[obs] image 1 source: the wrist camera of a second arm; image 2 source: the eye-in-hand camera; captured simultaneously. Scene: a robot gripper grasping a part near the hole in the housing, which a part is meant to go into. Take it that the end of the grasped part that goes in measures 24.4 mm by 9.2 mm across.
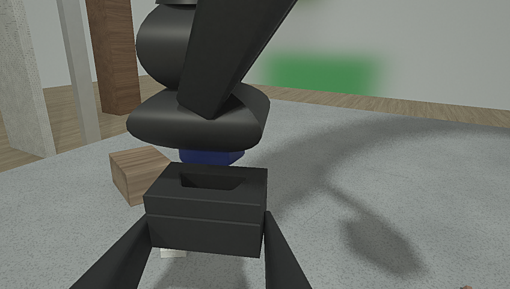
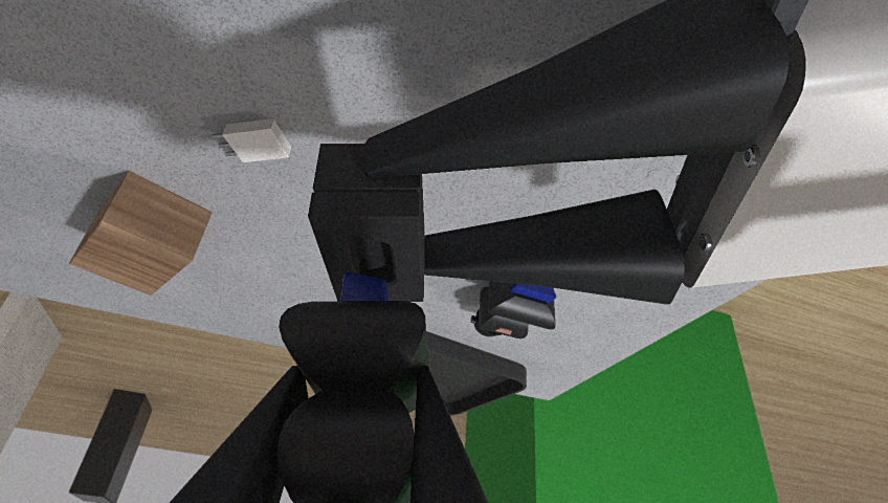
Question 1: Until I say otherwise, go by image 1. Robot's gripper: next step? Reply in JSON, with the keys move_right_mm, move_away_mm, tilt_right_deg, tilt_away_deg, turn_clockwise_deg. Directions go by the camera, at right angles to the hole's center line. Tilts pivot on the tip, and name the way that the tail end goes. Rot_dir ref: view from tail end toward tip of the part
{"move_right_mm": 0.0, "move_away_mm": 0.0, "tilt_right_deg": 0, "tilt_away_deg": 0, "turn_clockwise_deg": 0}
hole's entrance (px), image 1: [210, 180]
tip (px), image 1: [208, 158]
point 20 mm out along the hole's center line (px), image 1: [206, 128]
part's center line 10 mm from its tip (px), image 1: [206, 131]
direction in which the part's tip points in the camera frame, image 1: [-0.01, 0.91, 0.42]
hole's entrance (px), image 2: [372, 265]
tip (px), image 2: [370, 297]
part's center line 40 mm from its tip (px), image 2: [355, 474]
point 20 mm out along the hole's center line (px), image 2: [366, 339]
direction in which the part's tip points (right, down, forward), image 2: [-0.01, -0.83, 0.55]
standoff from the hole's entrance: 0.9 cm
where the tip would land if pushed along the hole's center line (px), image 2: [372, 265]
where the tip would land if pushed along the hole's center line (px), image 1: [210, 180]
